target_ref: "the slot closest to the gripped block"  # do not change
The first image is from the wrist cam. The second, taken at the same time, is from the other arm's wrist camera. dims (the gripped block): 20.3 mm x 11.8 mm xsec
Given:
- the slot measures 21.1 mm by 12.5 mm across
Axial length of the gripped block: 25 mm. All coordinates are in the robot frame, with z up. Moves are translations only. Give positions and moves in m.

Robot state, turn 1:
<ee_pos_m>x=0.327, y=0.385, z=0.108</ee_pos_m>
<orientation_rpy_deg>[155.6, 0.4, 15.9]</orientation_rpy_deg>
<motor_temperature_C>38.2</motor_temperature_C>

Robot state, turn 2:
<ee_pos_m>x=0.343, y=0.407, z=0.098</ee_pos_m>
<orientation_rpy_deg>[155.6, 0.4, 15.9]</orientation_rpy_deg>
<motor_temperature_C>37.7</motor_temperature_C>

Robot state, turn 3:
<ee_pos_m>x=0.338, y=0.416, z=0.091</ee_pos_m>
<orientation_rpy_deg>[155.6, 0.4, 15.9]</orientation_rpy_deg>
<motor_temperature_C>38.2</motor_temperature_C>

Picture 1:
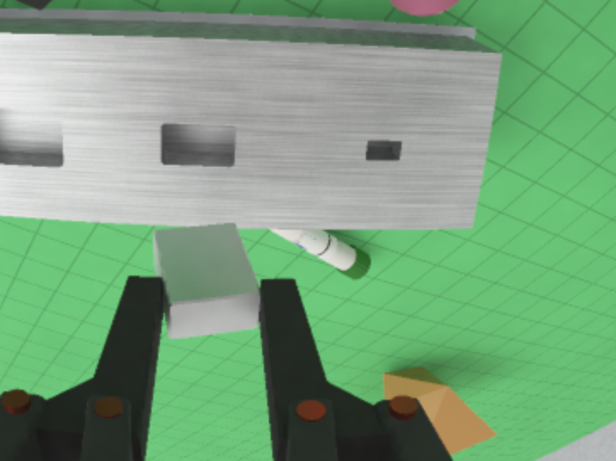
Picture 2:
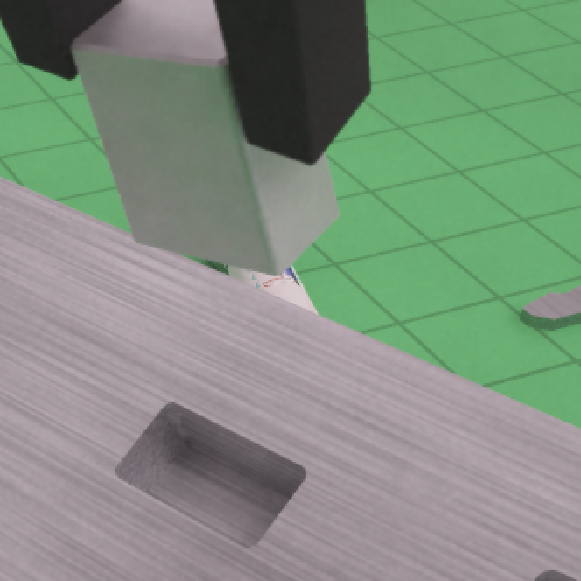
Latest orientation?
[155.6, 0.4, 15.9]
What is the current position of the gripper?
x=0.338, y=0.416, z=0.091
